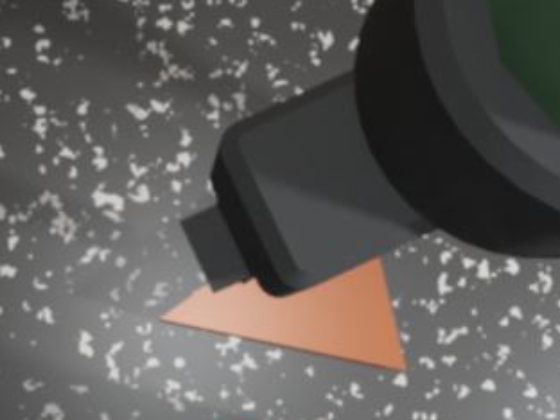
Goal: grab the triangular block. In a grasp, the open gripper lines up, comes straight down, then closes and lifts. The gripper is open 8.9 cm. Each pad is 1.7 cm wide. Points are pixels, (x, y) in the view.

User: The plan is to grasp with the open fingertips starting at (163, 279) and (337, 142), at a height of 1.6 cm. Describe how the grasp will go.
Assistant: The fingers miss it, and close on air.
